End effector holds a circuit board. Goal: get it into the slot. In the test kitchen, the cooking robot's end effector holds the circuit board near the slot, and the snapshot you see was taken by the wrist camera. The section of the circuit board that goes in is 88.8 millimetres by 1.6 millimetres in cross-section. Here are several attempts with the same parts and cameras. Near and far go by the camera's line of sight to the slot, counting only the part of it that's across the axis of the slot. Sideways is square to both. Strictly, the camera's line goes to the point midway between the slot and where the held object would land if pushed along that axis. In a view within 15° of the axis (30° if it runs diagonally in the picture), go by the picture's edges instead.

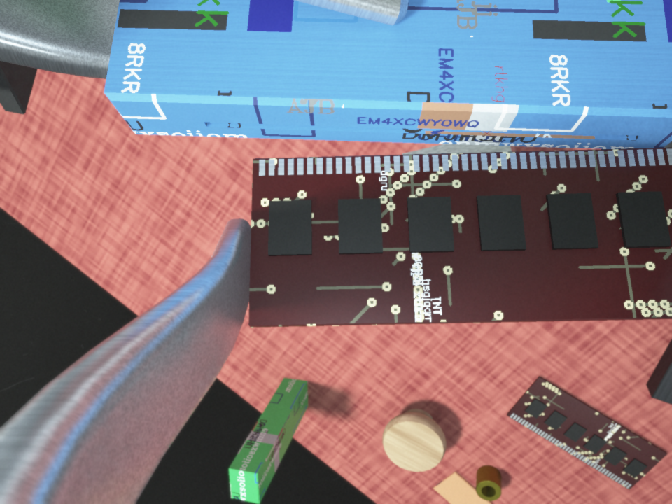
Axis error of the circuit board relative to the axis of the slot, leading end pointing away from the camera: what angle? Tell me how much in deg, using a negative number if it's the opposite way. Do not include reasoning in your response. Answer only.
-1

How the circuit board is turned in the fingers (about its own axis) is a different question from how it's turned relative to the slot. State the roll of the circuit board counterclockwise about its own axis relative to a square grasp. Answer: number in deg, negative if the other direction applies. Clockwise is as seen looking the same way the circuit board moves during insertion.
0

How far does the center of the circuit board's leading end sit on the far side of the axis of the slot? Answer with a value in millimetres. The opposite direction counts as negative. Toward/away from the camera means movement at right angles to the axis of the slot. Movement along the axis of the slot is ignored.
4

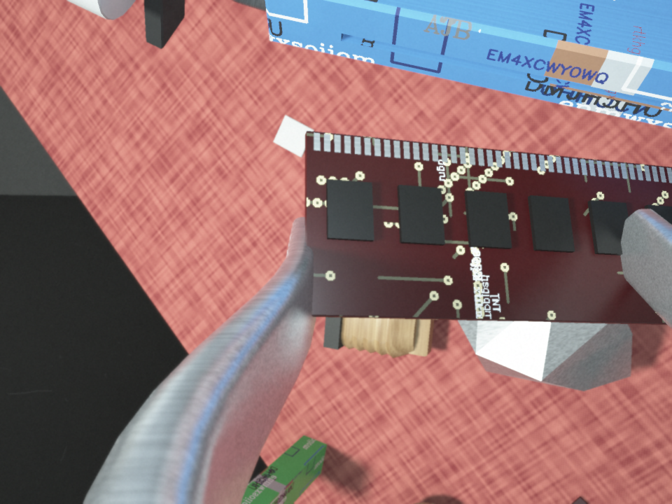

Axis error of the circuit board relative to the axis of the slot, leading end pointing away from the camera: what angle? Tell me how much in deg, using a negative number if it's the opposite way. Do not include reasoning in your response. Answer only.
-15

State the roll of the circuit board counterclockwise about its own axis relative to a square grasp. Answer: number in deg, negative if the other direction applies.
-16

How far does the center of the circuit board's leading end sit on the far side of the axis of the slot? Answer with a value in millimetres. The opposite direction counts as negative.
6

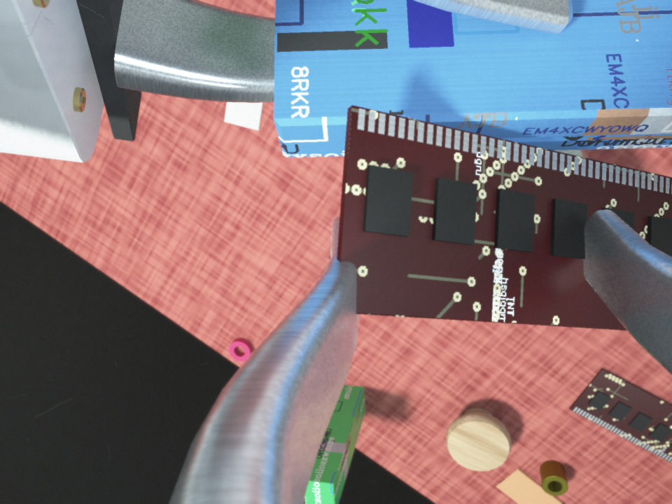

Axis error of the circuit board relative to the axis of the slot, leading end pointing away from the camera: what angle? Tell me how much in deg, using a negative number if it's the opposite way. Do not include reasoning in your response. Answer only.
-8

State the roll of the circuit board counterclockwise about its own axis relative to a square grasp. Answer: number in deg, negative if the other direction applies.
-26

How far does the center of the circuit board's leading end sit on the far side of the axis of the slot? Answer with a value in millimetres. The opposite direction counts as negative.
-4

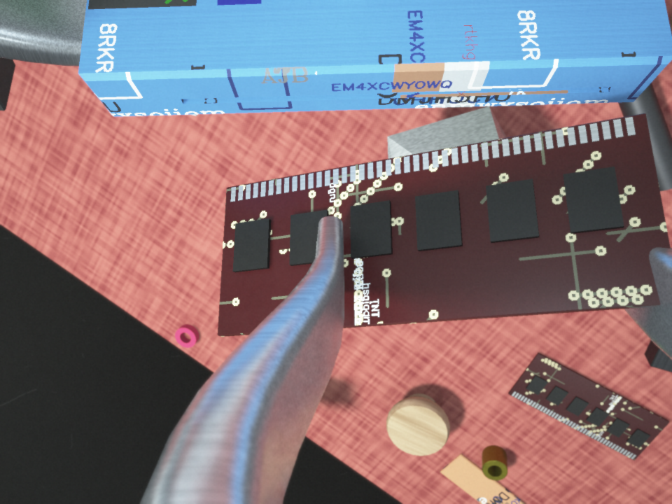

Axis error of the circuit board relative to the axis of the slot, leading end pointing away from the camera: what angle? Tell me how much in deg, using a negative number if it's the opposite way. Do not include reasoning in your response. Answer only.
2

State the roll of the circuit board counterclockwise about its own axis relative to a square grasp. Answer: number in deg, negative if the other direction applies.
21

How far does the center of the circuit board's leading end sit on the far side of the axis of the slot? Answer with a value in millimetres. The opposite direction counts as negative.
5

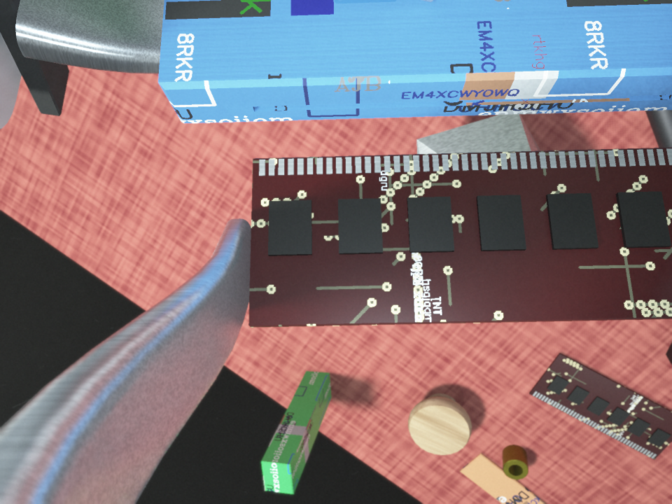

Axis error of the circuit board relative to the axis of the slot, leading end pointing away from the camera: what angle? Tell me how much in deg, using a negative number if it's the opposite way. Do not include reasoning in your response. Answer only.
0

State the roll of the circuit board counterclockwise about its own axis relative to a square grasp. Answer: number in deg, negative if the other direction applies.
0

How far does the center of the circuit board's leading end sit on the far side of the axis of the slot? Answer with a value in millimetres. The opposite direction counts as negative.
0

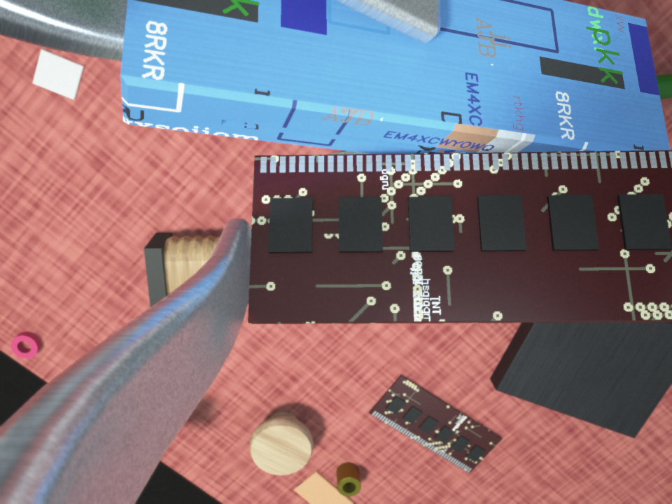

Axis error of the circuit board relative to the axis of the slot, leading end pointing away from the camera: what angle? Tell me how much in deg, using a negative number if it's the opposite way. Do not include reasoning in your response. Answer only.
0

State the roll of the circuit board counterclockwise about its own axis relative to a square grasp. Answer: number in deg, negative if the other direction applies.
0

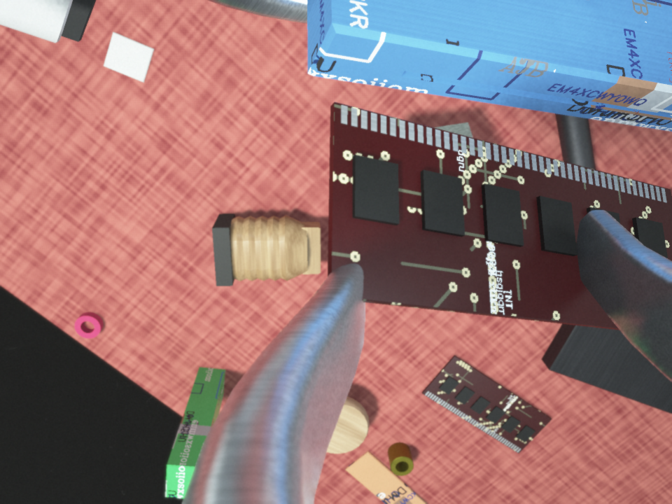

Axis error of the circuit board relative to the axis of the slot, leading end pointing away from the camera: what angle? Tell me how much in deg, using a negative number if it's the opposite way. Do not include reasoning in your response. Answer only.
2

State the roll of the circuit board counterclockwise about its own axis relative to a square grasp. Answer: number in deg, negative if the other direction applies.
-27

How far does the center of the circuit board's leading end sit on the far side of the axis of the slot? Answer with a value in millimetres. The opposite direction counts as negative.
-9

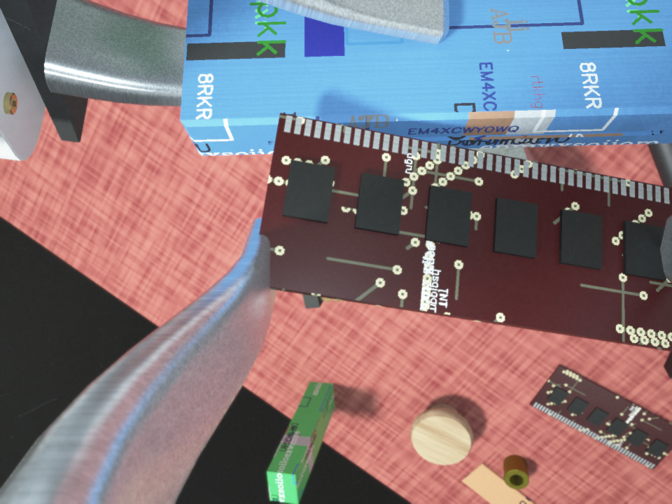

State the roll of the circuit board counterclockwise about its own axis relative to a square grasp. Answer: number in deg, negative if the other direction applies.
-11

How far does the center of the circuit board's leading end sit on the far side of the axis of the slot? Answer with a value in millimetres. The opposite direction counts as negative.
-8
